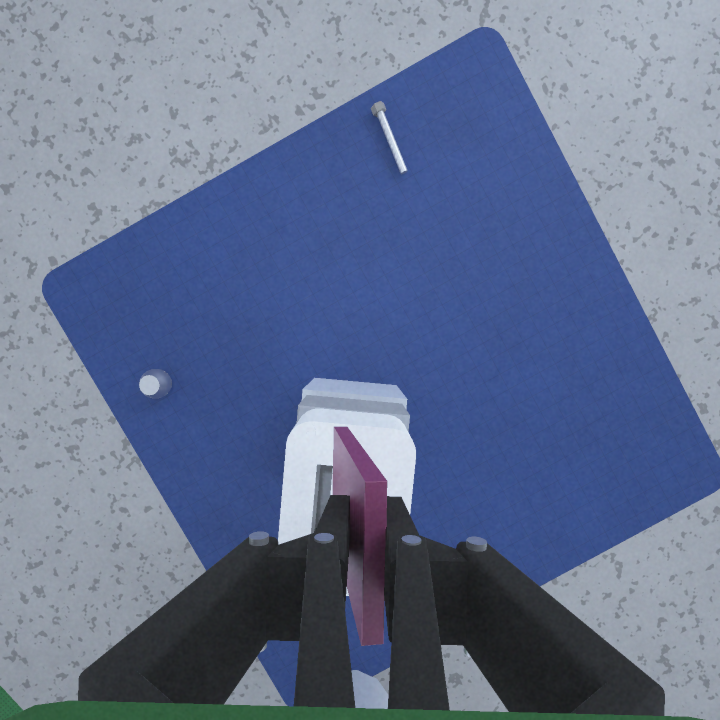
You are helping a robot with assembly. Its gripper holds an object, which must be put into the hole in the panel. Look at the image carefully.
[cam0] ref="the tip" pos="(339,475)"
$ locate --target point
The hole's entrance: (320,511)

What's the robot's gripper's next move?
Tilt the object's back end 8.5° to the left and 2.8° away from the viewer, pivoting on its tip. Twist it 3.9° clockwise, as seen from its back end. Shift the object 5.7 mm to the left and 24.7 mm away from the viewer. Then slide it straight in.
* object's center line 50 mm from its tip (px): (356,519)
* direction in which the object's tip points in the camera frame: [-0.16, -0.03, 0.99]
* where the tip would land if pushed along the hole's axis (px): (340,464)
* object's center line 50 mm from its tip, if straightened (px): (333,523)
